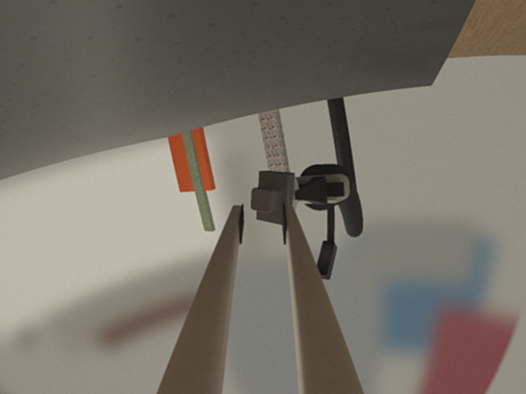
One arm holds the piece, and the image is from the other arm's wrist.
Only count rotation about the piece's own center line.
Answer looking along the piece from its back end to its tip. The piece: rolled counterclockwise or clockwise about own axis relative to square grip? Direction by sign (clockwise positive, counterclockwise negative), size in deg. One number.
-10
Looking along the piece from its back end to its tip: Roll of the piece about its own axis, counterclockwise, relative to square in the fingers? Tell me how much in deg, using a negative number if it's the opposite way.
10
